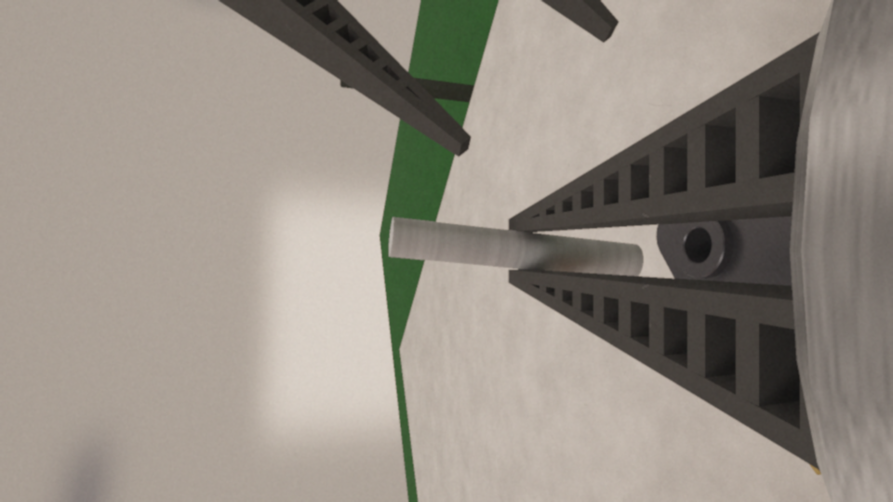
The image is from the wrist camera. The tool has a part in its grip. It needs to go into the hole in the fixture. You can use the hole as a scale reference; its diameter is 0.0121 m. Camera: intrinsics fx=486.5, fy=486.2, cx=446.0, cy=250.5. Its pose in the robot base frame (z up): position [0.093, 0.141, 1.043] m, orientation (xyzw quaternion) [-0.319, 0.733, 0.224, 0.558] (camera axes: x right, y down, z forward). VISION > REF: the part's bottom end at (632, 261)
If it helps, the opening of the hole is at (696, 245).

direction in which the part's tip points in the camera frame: [0.98, 0.10, 0.19]
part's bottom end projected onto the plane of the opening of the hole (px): (704, 263)
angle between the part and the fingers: 97°
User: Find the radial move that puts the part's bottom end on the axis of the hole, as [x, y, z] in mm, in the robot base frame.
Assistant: [6.7, -1.9, 0.0]
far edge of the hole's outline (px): (683, 245)
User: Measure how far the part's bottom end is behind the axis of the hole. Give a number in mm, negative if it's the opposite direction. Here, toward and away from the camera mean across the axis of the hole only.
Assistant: -3.4
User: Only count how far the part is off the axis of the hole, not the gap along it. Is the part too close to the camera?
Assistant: Yes.
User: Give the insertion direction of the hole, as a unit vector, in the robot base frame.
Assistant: [0.00, 0.00, -1.00]
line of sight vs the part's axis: 58°
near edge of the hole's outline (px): (711, 245)
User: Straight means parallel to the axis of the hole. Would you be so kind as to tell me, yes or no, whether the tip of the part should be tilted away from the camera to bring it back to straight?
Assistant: Yes
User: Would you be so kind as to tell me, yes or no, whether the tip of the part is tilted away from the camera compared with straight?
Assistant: No
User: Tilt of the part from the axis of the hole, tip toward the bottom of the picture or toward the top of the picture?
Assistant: down
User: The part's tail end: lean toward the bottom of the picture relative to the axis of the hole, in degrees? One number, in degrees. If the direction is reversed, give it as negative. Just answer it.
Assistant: -4
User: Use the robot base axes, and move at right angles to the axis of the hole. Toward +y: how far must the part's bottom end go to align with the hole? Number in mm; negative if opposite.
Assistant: -1.9
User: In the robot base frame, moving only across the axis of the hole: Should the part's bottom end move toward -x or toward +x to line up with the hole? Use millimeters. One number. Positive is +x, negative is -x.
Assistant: +6.7
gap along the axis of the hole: 27.8 mm
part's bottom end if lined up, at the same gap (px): (626, 242)
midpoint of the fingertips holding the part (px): (518, 251)
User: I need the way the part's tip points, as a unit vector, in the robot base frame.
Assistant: [-0.11, -0.01, -0.99]
